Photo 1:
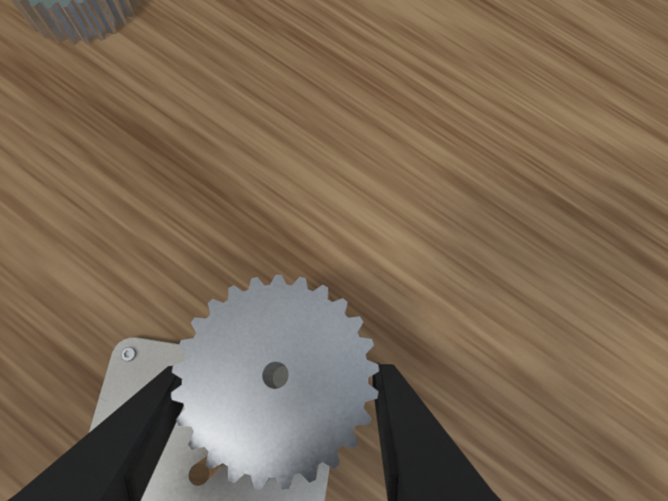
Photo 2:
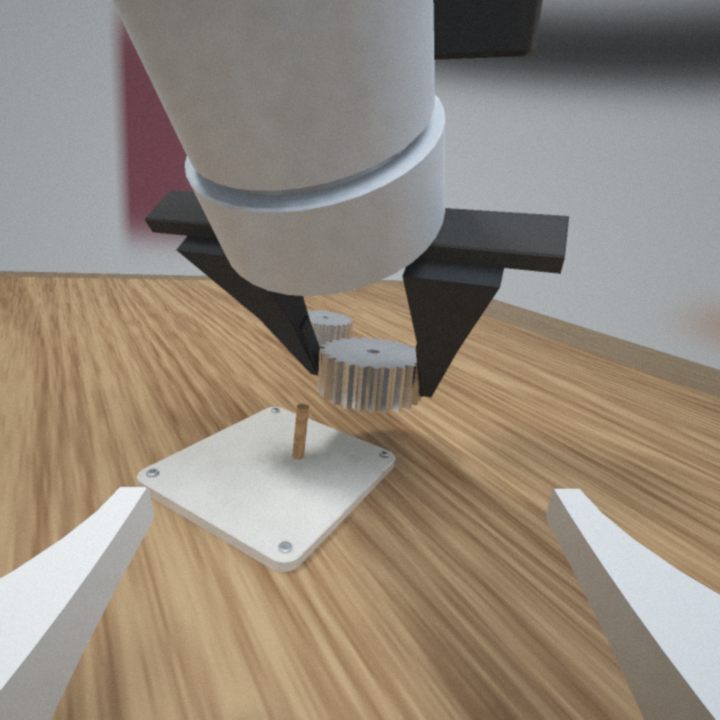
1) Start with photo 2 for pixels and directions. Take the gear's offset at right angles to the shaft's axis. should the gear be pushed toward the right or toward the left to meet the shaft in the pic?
toward the left
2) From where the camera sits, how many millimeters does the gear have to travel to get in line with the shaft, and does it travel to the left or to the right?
27.4 mm, to the left
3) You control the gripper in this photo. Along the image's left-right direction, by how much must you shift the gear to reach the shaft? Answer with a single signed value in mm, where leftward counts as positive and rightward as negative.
+27.4 mm
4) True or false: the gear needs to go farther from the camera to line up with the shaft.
False
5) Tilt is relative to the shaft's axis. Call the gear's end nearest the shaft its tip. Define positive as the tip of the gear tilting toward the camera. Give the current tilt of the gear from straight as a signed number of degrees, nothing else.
2
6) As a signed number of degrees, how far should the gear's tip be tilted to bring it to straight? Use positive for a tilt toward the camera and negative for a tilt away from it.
-2°
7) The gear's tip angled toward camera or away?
toward
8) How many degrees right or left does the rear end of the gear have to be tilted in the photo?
3° right.
